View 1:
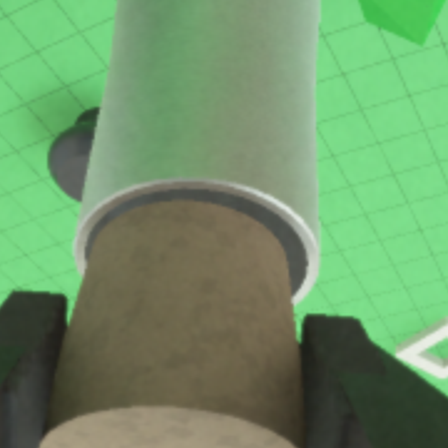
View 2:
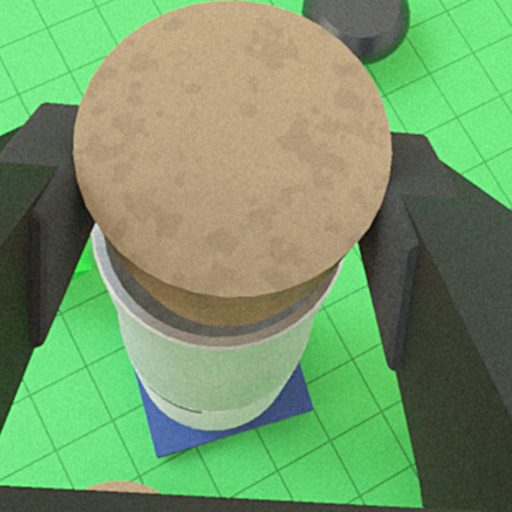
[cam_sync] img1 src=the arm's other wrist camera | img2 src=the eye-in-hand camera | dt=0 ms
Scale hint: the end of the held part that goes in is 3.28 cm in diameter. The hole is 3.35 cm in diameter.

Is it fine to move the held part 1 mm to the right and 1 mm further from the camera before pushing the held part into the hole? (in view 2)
No. That move goes the wrong way. Shift the held part 1 mm to the left and 1 mm further from the camera. Then push it straight in.
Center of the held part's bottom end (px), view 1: (188, 266)
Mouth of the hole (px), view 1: (195, 264)
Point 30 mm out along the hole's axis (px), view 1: (182, 445)
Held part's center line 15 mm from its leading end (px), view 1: (181, 352)
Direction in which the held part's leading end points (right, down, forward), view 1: [0.03, -0.86, 0.52]
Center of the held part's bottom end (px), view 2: (228, 225)
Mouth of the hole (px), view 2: (221, 221)
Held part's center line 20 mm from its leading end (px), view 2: (232, 180)
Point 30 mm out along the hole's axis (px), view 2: (225, 147)
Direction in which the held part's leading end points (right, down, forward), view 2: [-0.10, 0.31, 0.95]
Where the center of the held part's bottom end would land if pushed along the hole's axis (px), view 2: (228, 227)
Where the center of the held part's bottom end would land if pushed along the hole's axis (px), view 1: (189, 260)
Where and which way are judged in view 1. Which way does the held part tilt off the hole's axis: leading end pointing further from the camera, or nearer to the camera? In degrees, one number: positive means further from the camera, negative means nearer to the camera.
0
